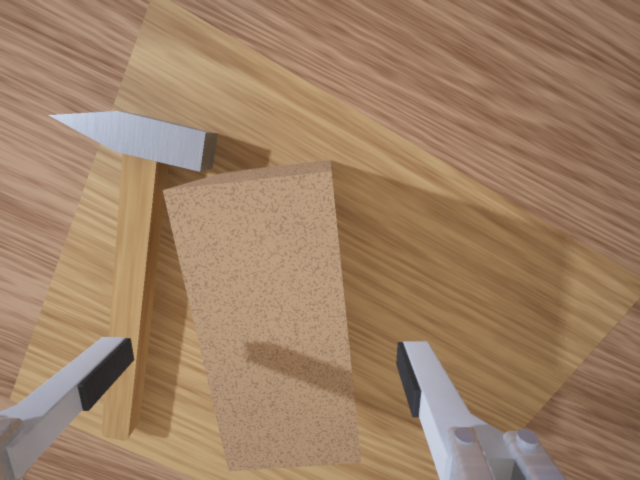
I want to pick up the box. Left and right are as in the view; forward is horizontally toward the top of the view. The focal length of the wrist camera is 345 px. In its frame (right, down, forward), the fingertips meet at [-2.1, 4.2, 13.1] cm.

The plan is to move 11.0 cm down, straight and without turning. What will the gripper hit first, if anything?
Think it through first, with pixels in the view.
Path of the gripper's tip: [263, 350] to [292, 257]
Height above the table: 12.1 cm to 1.2 cm
Nothing is in the way.
Answer: Nothing

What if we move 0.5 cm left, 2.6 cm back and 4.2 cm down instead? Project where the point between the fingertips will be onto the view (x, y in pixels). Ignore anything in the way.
[271, 347]

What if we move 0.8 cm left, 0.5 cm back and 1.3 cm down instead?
[252, 342]

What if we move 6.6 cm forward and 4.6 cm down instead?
[275, 164]

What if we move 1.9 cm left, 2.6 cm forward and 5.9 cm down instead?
[246, 241]

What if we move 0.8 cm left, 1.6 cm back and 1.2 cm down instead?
[252, 366]

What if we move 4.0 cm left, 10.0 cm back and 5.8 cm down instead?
[223, 436]

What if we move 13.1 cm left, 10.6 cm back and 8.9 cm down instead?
[110, 405]

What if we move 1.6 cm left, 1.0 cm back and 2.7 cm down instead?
[241, 335]
